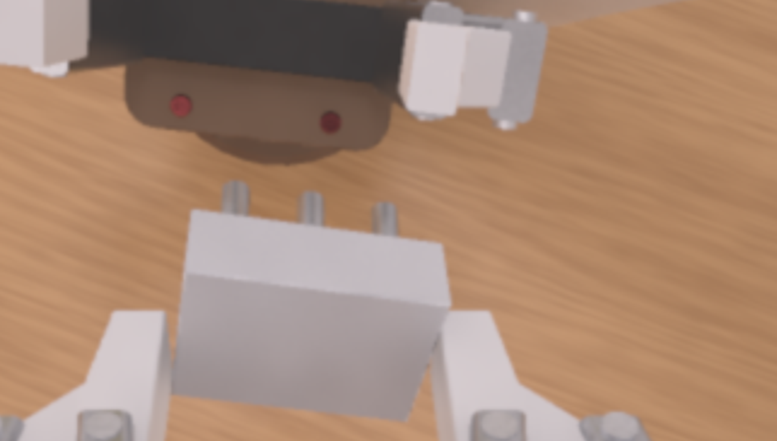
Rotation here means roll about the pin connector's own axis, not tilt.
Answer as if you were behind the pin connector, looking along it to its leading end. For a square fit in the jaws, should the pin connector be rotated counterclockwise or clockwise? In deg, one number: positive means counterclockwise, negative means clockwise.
+9.7

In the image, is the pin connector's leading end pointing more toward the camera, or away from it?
away

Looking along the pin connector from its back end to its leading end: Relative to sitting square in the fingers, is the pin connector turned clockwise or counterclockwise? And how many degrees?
9.7° clockwise

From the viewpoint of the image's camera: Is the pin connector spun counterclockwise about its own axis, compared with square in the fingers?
no
